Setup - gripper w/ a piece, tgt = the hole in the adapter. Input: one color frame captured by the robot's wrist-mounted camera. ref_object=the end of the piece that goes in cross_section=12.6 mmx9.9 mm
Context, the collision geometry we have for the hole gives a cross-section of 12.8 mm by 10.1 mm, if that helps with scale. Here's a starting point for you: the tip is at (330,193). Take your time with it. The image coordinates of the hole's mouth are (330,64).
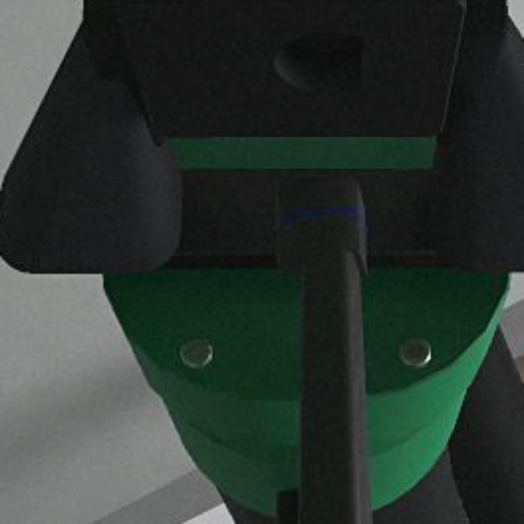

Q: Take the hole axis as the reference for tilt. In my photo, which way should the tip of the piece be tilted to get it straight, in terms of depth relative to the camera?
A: Away from the camera
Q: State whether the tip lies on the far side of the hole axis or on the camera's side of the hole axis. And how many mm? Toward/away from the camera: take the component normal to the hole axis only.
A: Far side, 6 mm
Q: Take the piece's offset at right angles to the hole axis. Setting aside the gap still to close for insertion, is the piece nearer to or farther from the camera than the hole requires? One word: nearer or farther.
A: farther
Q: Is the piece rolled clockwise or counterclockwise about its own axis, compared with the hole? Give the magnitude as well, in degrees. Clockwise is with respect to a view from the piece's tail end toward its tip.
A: Counterclockwise, 6.3°
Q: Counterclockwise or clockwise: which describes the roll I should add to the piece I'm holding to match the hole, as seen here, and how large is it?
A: Clockwise, 6.3°.
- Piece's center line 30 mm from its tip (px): (335,451)
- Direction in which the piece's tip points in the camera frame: [-0.02, -0.98, 0.18]
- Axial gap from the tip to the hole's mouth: 13 mm
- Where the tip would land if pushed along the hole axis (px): (330,92)
